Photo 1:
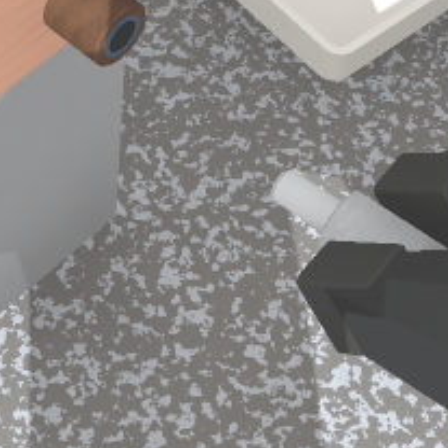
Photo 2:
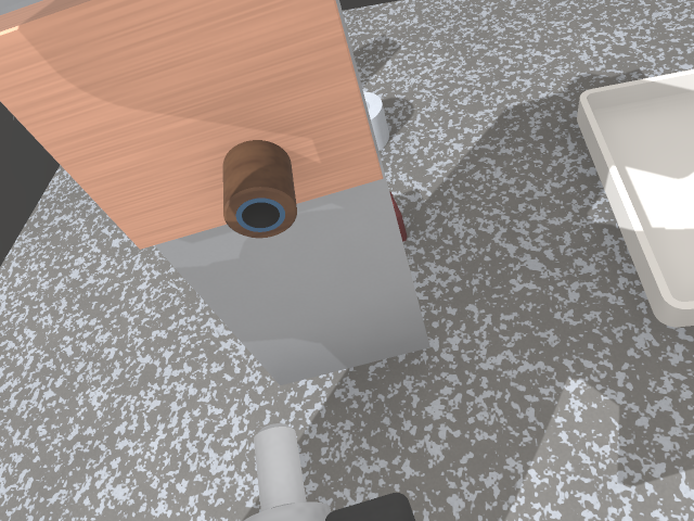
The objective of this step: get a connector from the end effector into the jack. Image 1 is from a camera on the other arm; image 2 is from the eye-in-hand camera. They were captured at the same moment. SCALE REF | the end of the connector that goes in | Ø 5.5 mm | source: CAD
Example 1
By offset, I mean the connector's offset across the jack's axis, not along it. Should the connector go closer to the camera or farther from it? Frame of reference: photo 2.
Closer
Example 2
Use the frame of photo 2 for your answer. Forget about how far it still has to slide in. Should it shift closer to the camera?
Yes
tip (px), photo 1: (278, 181)
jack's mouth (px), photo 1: (122, 36)
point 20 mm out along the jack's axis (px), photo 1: (215, 105)
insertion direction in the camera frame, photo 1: [-0.73, -0.53, 0.44]
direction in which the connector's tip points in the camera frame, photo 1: [-0.77, -0.49, 0.41]
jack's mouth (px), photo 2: (260, 215)
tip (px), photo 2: (274, 429)
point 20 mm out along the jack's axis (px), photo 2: (267, 317)
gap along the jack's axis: 3.5 cm
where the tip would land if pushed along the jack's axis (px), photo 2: (261, 233)
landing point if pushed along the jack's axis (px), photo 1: (114, 58)
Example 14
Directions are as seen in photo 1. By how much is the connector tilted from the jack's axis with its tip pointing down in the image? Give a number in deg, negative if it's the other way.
3.3
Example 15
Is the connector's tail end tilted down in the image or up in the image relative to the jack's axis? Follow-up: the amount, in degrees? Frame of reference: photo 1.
up, 3.3 degrees
